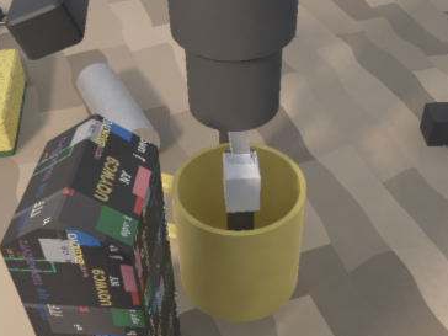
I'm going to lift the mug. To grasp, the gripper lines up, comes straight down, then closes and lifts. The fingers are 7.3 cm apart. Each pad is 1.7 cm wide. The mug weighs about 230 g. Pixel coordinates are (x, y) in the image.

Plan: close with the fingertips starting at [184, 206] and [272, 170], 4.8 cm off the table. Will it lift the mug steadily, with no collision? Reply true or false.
false
